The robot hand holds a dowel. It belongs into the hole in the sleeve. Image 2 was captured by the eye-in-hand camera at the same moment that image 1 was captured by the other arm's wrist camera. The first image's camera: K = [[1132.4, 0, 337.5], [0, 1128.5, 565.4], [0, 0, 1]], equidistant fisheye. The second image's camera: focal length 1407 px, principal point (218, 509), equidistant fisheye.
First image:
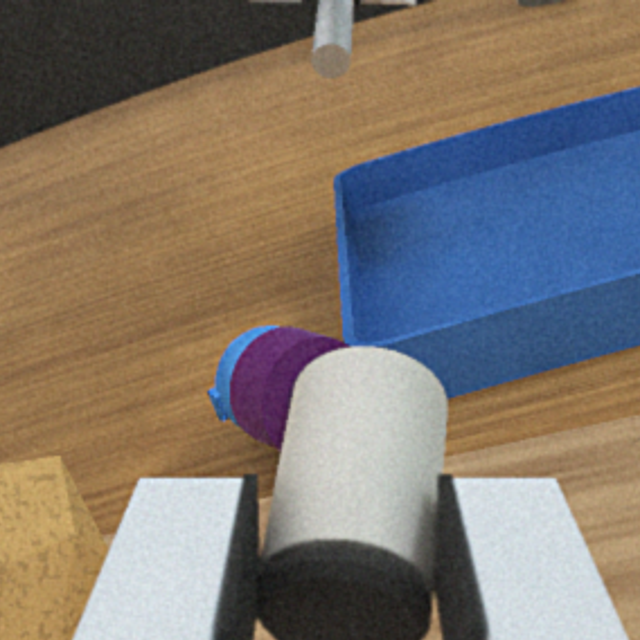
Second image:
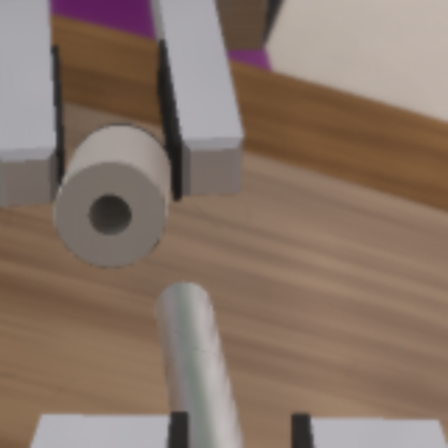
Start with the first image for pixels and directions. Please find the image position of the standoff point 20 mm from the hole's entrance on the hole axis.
(385, 288)

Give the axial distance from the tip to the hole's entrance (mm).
65.7 mm

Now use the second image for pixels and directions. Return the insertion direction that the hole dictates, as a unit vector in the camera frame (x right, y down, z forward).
[-0.01, -0.45, 0.89]

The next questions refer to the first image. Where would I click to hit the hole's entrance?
(370, 401)

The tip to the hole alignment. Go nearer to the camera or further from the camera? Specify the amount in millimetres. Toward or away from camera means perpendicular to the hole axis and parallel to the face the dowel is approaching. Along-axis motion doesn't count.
further, 5.1 mm

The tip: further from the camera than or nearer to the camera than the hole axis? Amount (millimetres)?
nearer, 5.1 mm

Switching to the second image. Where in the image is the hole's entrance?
(110, 215)

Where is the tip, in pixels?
(183, 308)

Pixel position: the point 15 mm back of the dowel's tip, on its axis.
(195, 371)

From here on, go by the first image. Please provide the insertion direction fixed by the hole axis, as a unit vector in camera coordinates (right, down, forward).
[-0.11, 0.80, -0.59]

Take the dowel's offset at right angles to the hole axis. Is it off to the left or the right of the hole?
left

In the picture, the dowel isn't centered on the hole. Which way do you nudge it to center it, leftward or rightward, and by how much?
Rightward, 13.1 mm

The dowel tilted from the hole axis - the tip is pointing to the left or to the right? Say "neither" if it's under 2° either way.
right

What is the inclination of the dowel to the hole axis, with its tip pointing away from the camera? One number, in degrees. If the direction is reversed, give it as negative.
-6

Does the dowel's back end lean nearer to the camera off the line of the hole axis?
no

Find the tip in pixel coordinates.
(331, 61)

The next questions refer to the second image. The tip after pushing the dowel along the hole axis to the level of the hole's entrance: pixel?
(190, 167)

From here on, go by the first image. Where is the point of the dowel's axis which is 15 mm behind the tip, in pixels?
(333, 26)

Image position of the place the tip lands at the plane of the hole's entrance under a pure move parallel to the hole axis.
(258, 346)

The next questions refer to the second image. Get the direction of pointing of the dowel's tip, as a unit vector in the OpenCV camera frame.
[-0.10, -0.52, 0.85]
